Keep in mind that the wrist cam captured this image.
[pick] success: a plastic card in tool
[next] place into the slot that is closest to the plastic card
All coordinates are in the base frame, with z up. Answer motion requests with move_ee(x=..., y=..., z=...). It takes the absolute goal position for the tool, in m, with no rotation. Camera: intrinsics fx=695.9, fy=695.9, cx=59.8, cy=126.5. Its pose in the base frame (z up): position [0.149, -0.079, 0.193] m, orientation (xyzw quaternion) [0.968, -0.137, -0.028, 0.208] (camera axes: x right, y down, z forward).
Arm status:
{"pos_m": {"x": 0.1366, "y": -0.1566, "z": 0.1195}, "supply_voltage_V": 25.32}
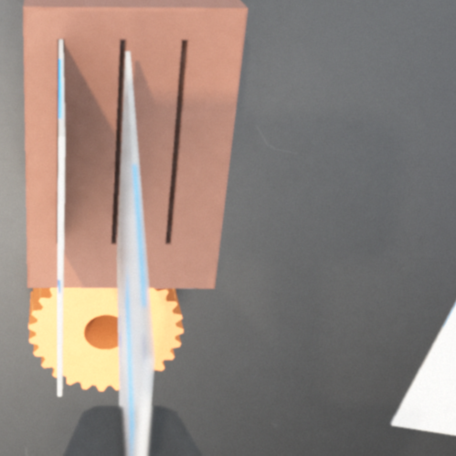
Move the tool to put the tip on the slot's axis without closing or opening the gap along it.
move_ee(x=0.1360, y=-0.1576, z=0.1195)
